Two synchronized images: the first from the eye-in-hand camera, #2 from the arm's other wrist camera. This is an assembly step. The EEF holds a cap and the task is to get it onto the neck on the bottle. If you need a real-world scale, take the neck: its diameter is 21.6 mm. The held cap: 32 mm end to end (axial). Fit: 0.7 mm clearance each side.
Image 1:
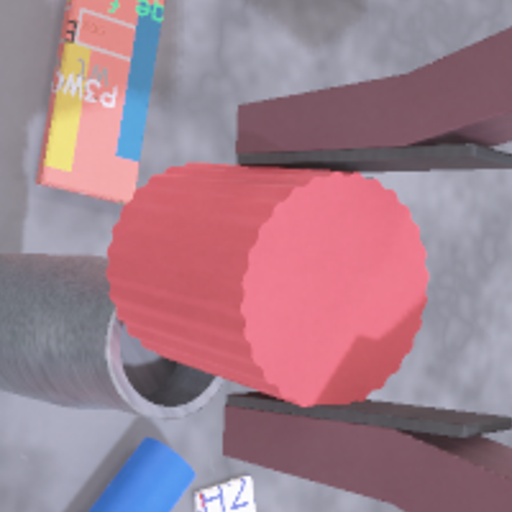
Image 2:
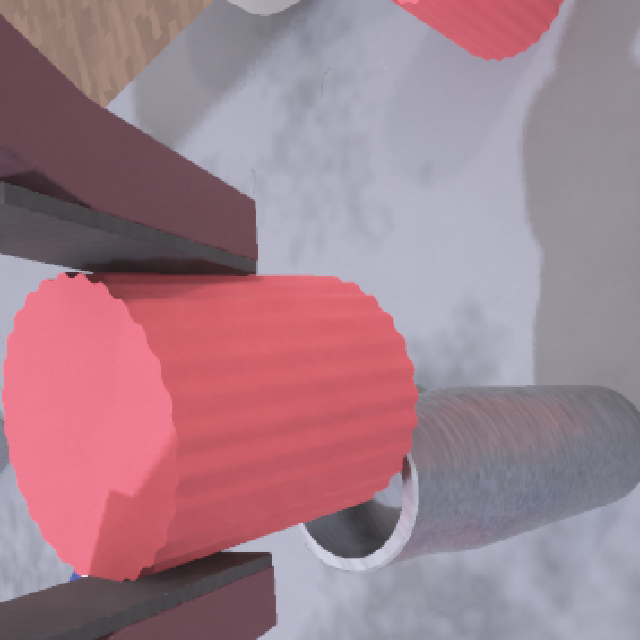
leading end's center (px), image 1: (194, 261)
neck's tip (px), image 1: (174, 343)
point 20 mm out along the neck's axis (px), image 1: (261, 355)
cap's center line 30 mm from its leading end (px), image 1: (331, 289)
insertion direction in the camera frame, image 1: [-0.56, 0.01, 0.83]
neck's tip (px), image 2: (344, 487)
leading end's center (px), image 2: (324, 393)
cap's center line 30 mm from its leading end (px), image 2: (96, 430)
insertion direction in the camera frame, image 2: [0.59, -0.05, 0.81]
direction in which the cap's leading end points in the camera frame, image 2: [0.61, -0.15, 0.78]
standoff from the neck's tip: 3.4 mm
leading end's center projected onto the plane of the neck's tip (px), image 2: (342, 393)
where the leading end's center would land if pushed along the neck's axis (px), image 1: (180, 261)

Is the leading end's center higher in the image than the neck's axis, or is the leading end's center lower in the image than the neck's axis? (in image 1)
higher

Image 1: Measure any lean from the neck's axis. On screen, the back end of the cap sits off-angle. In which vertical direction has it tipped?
Down

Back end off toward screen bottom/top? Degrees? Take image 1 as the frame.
Toward screen bottom, 6°

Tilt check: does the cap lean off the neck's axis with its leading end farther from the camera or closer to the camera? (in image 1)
farther

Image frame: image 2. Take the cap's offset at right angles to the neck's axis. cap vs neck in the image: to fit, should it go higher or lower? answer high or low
low
